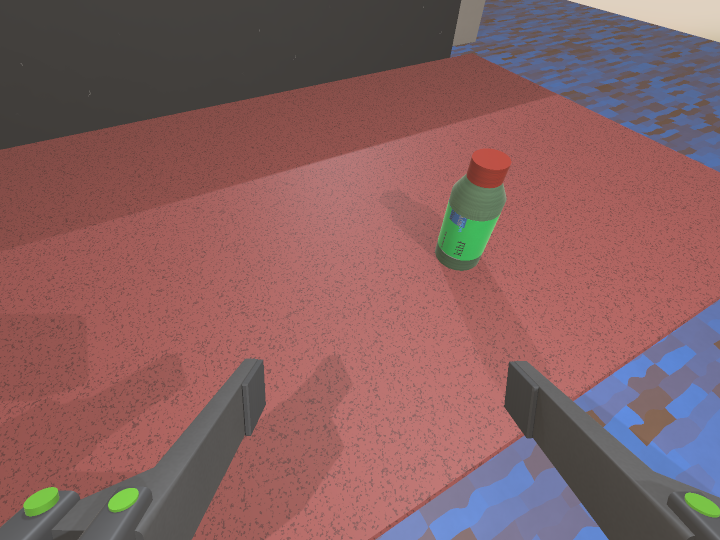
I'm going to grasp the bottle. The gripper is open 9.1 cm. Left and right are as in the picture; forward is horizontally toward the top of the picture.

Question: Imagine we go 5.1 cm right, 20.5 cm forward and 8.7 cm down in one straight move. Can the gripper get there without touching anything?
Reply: No.
